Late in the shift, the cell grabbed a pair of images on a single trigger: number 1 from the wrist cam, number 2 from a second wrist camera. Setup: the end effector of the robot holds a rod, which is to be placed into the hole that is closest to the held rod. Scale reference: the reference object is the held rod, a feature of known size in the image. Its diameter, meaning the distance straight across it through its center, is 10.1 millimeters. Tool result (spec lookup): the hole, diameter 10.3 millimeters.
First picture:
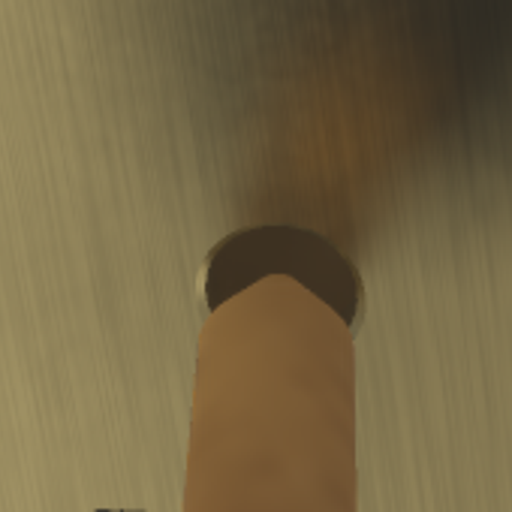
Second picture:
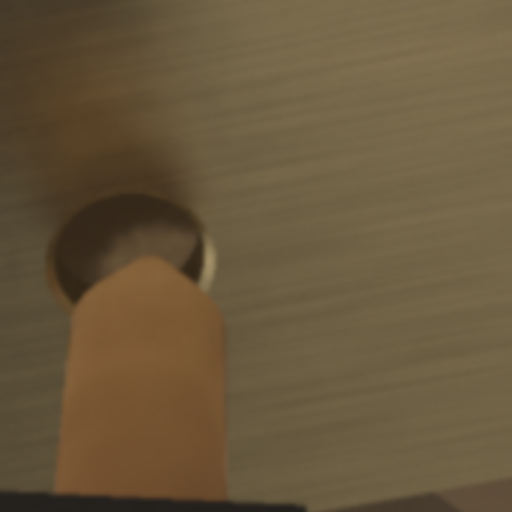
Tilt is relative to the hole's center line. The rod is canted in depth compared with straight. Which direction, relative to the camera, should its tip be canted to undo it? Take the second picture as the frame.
Away from the camera
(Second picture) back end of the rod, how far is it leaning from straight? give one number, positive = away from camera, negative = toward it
+4°
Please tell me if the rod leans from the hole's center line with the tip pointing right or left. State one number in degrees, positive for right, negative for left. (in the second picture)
7
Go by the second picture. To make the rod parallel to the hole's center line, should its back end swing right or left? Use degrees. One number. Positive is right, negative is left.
7
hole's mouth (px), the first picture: (280,298)
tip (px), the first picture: (278,291)
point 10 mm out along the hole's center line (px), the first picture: (263,383)
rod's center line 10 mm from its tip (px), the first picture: (274,394)
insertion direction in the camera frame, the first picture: [0.16, -0.31, 0.94]
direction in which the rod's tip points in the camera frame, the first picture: [0.08, -0.42, 0.90]
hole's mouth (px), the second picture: (130,263)
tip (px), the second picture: (151,273)
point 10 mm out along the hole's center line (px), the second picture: (142,353)
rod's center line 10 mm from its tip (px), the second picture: (146,375)
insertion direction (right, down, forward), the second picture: [-0.03, -0.35, 0.94]
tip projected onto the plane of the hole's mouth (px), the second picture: (149,263)
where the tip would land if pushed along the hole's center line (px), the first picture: (280,281)
